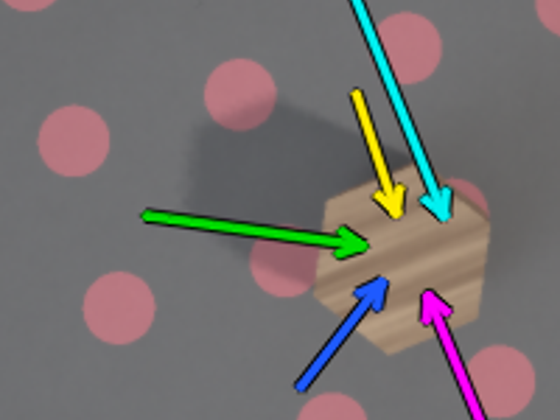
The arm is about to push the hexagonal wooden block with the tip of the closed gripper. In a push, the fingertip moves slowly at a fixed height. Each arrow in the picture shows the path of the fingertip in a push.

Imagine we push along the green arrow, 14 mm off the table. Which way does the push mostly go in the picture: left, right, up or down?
right

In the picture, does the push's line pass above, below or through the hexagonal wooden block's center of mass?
Through it

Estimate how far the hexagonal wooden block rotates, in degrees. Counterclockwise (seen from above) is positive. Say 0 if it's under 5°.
0
